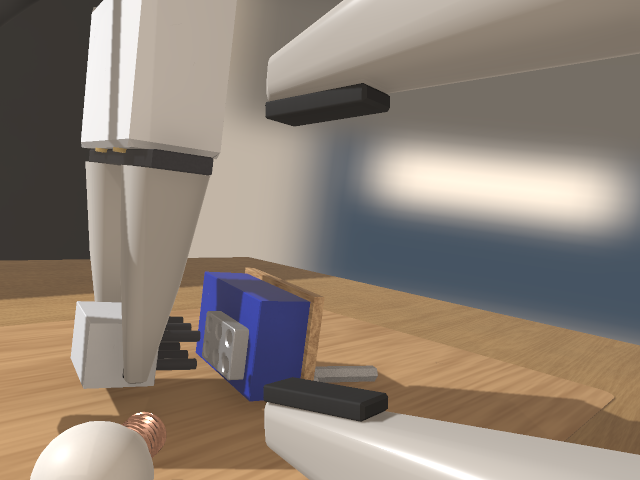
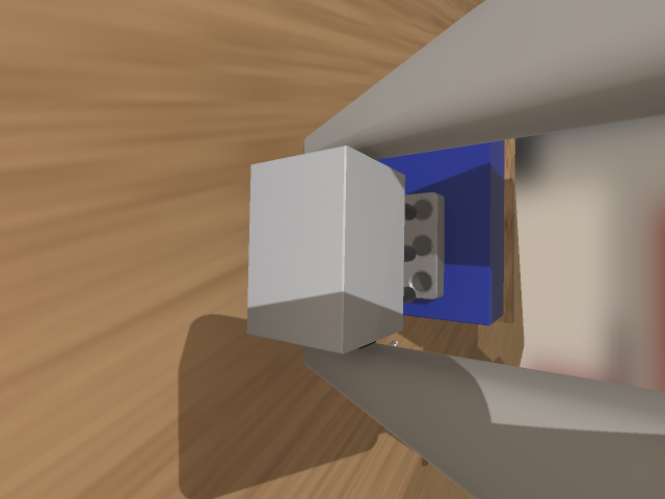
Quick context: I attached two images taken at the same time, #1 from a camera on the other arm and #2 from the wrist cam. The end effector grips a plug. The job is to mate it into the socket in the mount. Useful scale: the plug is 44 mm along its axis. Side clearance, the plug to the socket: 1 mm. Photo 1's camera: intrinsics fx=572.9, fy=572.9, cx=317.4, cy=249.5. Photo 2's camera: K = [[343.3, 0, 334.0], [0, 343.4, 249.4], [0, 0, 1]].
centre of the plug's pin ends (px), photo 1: [188, 341]
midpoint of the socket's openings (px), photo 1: [217, 344]
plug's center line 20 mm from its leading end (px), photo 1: [141, 342]
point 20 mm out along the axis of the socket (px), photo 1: [173, 345]
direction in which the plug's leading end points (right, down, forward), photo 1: [0.86, 0.08, 0.51]
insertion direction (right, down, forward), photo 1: [0.85, 0.06, 0.52]
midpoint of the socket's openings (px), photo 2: [403, 245]
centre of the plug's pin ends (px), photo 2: [389, 253]
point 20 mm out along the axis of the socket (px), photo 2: [375, 244]
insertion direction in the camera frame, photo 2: [0.58, 0.01, 0.81]
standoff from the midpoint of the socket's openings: 14.6 mm
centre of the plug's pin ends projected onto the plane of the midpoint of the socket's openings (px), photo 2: [409, 253]
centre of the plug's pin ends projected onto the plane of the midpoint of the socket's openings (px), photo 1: [219, 341]
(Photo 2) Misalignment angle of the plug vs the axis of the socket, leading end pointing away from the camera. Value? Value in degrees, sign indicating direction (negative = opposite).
1
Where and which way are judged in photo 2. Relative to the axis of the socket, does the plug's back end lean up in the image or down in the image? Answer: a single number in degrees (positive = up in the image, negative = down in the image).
1
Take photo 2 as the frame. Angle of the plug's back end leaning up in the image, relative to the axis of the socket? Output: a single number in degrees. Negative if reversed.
1
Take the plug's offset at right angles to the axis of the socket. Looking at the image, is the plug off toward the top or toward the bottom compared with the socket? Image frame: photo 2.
It's off toward the bottom of the image.
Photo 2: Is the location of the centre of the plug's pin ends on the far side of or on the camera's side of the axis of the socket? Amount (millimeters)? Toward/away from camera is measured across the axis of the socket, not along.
2.1 mm to the camera's side
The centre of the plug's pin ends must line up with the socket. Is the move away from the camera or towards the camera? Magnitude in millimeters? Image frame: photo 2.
2.1 mm away
